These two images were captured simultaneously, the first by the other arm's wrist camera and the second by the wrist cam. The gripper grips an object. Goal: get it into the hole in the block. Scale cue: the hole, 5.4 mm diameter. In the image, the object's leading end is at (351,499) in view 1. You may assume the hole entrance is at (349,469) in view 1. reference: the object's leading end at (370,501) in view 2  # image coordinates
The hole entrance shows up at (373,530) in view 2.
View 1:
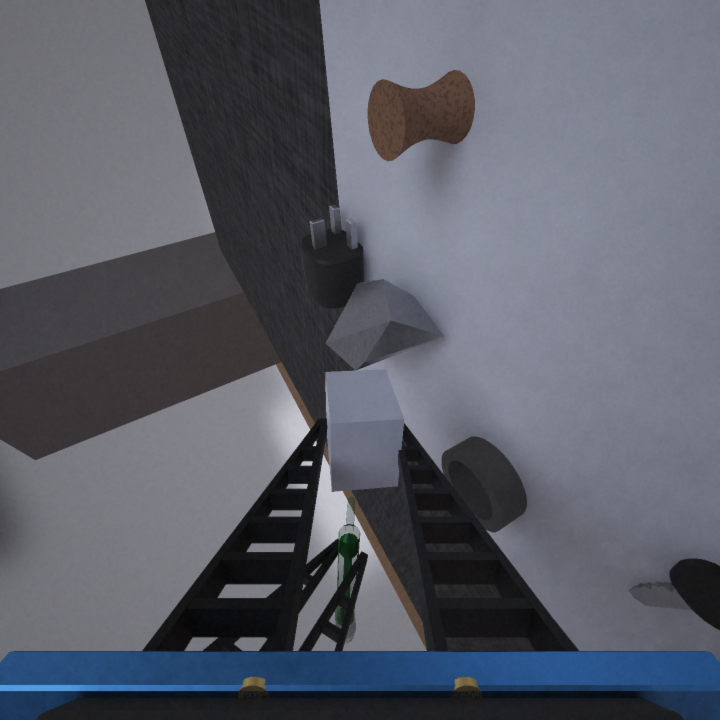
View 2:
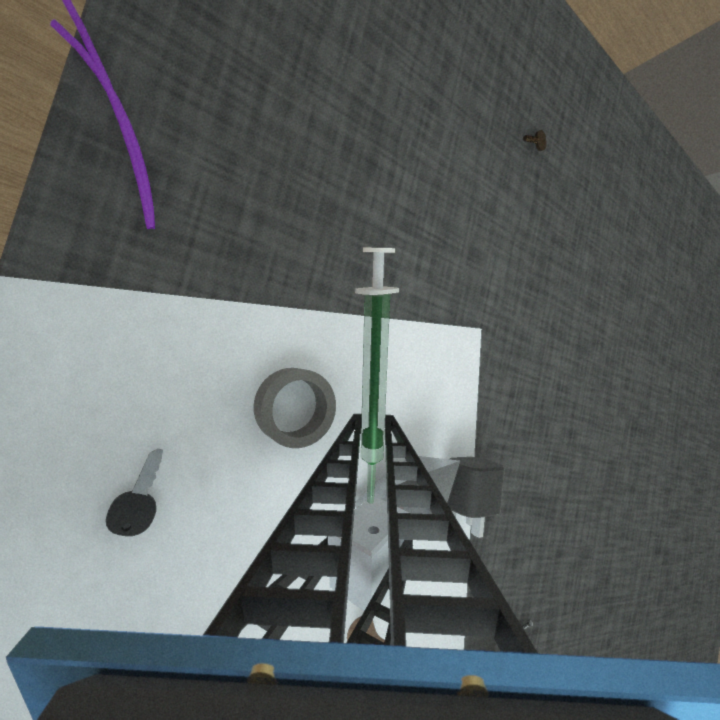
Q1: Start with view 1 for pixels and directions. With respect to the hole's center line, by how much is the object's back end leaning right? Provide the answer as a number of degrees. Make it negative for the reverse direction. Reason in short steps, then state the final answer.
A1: Leading end at (351,499)
50 mm back along its center line: (347,568)
If it were straight, that would be at (350,569)
The difference has a component of 2.6 px left
At about 2.01 px/mm, that's 2.6 / 2.01 = 1.3 mm
Its back end leans asin(1.3 / 50) = 1° that way, so its leading end points right
Answer: -1

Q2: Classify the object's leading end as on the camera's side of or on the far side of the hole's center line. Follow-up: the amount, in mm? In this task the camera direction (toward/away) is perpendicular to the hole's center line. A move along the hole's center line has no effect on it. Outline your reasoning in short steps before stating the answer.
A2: View 1: leading end at (351,499), hole at (349,469)
View 2: leading end at (370,501), hole at (373,530)
Let g be the gap along the axis, d the offset away from view 1's camera, and s the offset to the right in view 1
s ≈ 0.9 mm
In view 1 it looks 12.6 mm out along the axis: 0.71 g - 0.7 d = 12.6
In view 2 it looks 11.9 mm out along the axis: 0.77 g + 0.56 d + 0.31 s = 11.9
Solving: g = 16.2 mm, d = -1.5 mm
Answer: 1.5 mm to the camera's side
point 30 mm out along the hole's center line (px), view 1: (349,517)
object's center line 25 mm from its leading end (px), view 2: (372,452)
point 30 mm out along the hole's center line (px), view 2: (373,473)
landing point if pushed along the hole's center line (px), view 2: (370,531)
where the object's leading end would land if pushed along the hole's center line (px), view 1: (351,471)

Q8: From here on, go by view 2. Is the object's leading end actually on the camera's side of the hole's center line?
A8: yes

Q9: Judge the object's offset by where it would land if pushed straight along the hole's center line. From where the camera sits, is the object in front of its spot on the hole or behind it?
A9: in front

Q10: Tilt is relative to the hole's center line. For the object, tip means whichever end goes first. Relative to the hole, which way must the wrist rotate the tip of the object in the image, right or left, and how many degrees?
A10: Right, 2 degrees
